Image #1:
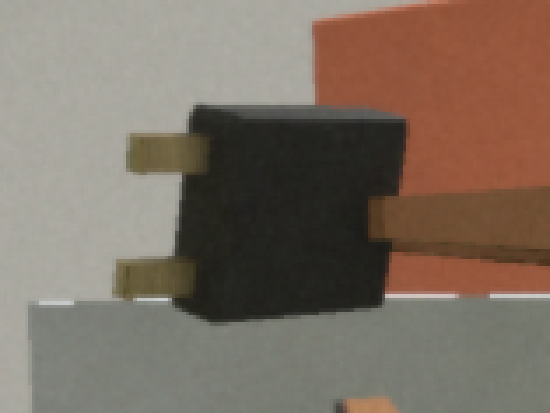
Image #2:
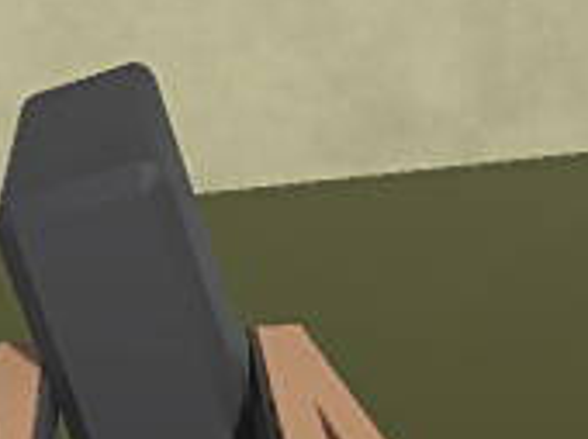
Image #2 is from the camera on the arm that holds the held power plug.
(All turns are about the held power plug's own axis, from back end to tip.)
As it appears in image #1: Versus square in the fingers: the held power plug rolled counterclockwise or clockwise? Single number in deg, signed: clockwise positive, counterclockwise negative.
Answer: 15
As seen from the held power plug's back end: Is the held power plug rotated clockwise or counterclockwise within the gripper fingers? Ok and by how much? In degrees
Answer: 15 deg counterclockwise
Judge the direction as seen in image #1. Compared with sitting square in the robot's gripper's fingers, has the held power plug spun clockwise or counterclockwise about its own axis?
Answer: Clockwise
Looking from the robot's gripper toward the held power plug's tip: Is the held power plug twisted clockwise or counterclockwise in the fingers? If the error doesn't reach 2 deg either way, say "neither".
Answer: Counterclockwise
